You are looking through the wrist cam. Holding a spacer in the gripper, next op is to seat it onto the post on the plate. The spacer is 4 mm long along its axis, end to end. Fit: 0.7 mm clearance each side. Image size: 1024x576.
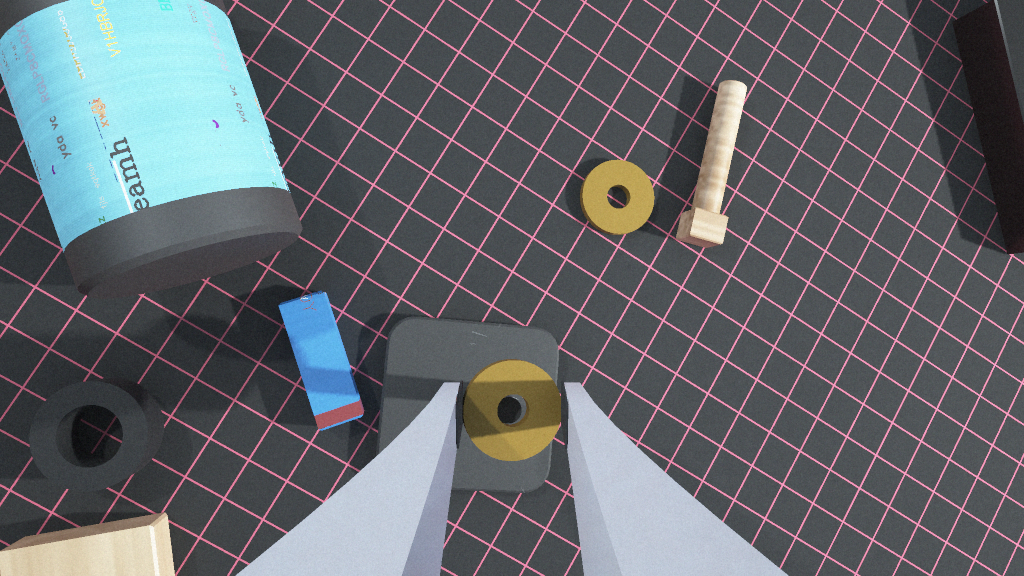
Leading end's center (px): (510, 408)
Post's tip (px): (508, 410)
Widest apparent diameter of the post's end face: 27 px
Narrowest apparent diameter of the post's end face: 26 px
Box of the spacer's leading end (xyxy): [461, 358, 558, 457]
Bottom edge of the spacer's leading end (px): (510, 457)
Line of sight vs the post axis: 12 degrees

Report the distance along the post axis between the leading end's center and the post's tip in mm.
Hard to tell from nearly end-on: probably 0 to 10 mm. A look from the side would help.
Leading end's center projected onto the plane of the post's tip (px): (508, 406)

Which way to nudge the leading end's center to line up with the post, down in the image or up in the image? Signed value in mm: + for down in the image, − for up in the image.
1

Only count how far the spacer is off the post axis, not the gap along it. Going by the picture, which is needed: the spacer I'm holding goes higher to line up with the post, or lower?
lower

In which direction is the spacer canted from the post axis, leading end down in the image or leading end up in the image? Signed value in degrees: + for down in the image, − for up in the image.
-3

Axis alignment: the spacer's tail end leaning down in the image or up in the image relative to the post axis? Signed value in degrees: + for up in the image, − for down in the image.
-3
